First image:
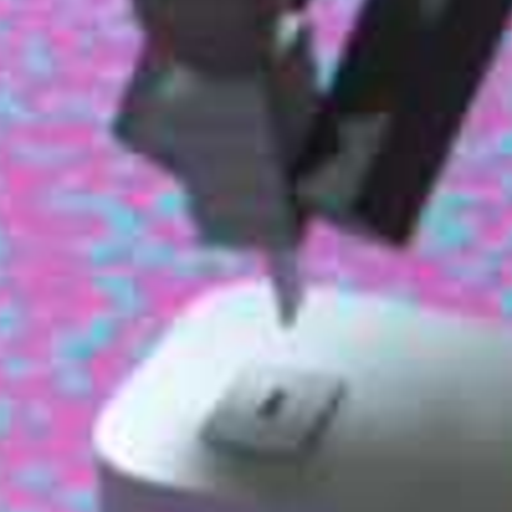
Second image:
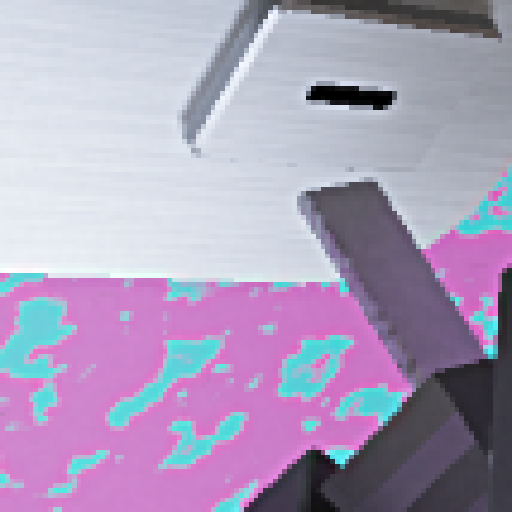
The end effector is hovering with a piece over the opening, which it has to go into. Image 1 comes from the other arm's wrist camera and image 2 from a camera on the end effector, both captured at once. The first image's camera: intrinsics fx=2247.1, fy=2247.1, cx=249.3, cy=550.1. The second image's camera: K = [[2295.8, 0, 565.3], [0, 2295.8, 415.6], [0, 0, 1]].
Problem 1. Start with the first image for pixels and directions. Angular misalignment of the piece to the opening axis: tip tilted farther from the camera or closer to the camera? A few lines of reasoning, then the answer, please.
If it were straight, the piece would be seen about 61° from end-on
It's seen about 52° from end-on
Its back end leans 61 - 52 = 9° closer to the camera, so its tip points farther from the camera
Final answer: farther

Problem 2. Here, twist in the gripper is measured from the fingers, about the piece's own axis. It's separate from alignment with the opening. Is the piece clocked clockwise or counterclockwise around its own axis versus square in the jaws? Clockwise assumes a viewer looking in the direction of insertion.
counterclockwise

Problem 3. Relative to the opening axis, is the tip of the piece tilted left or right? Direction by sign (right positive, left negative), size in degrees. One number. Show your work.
Tip at [293, 311]
30 mm back along its center line: [243, 97]
If it were straight, that would be at [301, 71]
The difference has a component of 57.1 px left
At about 9.16 px/mm, that's 57.1 / 9.16 = 6.2 mm
Its back end leans asin(6.2 / 30) = 12° that way, so its tip points right
Final answer: 12

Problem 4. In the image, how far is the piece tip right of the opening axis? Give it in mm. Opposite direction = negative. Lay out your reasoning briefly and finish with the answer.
Tip at [293, 311], opening at [273, 402]
Gap along the axis ≈ 9.1 mm
Pushed straight in, it lands at [291, 378]
Its miss has a component of 17.8 px right
Scale that way ≈ 8.42 px/mm
Offset = 17.8 / 8.42 = 2.1 mm
Final answer: 2.1

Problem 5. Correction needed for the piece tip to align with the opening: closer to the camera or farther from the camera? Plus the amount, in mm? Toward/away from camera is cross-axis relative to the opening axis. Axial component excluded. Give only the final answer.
closer, 5.6 mm

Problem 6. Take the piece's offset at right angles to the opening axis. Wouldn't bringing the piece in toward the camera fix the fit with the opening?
Yes

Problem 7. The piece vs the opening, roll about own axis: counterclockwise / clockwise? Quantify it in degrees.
counterclockwise, 1°
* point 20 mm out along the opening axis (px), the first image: [277, 249]
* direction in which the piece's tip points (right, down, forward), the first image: [0.20, 0.70, 0.68]
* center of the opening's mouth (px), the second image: [352, 96]
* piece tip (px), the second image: [335, 190]
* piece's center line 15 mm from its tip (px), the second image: [466, 397]
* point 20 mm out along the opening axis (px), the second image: [491, 330]
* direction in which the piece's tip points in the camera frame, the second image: [-0.53, -0.82, 0.22]
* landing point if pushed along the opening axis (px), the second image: [275, 85]
